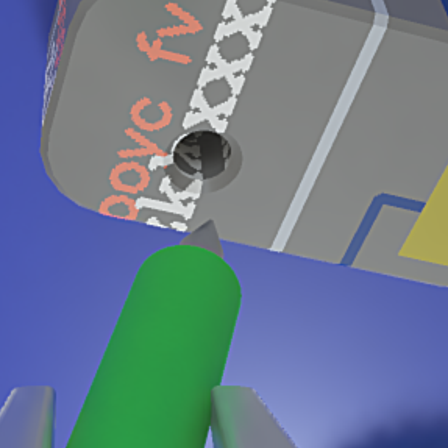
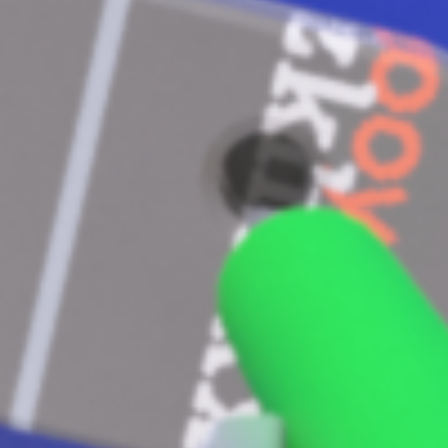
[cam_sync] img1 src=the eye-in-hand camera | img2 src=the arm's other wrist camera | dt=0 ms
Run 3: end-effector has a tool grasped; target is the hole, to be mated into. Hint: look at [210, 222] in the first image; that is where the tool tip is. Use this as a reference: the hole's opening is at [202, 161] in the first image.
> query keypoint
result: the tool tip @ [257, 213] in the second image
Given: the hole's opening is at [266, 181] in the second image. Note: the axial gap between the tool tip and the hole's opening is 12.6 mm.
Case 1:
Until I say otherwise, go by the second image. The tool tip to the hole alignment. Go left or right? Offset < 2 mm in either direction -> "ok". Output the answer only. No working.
ok

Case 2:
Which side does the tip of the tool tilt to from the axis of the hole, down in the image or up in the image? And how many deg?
up, 9°

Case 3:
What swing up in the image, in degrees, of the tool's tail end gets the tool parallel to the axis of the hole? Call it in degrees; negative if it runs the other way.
+9

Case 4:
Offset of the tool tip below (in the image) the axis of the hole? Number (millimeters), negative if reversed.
+0.4

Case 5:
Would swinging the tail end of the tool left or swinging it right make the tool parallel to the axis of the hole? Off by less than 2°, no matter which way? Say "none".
left

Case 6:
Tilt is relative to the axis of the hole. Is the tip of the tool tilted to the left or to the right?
The tip is tilted to the left.
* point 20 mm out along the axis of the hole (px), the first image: [213, 267]
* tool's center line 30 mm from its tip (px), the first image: [161, 371]
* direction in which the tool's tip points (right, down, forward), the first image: [0.23, -0.54, 0.81]
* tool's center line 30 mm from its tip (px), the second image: [364, 388]
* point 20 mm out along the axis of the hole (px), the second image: [255, 224]
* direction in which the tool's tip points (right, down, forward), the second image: [-0.23, -0.37, 0.90]
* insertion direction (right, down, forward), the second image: [-0.01, -0.22, 0.98]
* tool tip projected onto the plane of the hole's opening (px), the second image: [264, 187]
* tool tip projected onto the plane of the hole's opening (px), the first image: [203, 158]
